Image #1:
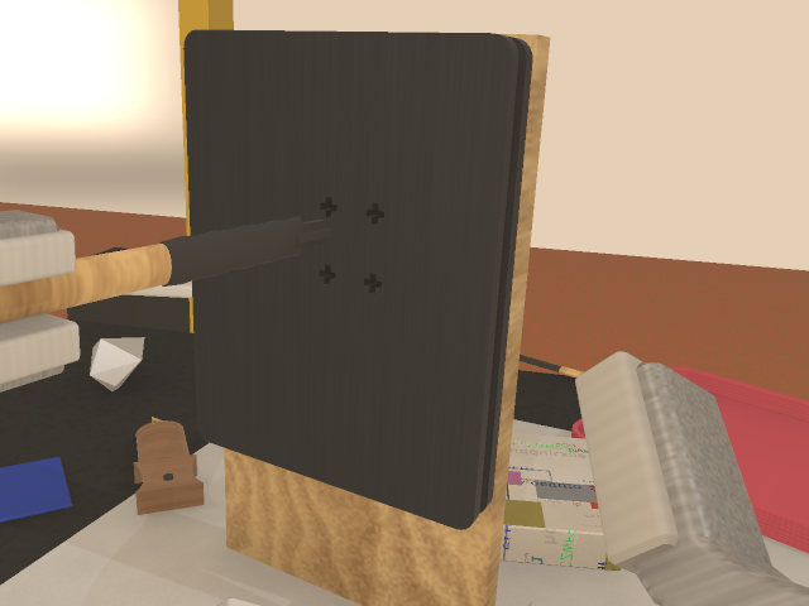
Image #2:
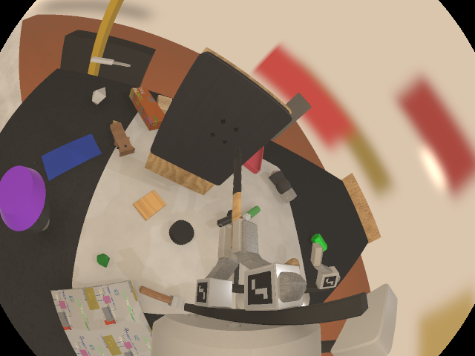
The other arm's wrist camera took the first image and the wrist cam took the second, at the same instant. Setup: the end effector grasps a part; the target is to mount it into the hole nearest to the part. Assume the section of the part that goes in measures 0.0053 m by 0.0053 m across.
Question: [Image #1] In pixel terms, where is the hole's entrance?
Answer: (374, 214)

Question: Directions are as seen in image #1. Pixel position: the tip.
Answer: (323, 230)

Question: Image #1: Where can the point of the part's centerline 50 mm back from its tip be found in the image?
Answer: (154, 266)

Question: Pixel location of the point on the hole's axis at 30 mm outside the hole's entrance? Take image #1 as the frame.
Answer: (306, 230)

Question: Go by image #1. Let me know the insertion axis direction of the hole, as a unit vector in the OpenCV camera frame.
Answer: [0.49, -0.23, 0.84]

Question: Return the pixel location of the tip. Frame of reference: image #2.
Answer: (237, 149)

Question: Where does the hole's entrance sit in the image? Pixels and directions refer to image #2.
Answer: (236, 129)

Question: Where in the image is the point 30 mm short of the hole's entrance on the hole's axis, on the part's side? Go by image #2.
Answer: (234, 148)

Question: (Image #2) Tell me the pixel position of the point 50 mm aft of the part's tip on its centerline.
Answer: (236, 197)

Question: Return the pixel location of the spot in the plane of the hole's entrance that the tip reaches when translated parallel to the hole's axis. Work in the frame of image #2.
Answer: (238, 131)

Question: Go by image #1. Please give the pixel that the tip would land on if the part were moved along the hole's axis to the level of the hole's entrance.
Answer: (385, 215)

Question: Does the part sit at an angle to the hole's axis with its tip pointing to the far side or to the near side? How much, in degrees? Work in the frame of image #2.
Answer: far side, 1°

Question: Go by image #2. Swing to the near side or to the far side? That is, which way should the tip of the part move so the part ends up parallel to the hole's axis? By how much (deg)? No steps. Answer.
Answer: near side, 1°

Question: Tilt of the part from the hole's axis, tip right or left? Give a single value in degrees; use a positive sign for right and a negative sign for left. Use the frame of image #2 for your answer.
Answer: -1

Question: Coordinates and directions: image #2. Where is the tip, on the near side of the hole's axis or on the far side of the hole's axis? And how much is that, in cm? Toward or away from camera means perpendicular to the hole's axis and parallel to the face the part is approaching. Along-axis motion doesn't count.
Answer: far side, 0.2 cm

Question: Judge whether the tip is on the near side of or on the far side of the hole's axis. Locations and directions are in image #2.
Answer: far side

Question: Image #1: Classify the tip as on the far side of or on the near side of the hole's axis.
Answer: near side

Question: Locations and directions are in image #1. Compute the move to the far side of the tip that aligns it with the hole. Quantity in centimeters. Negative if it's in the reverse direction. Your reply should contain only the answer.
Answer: 0.3
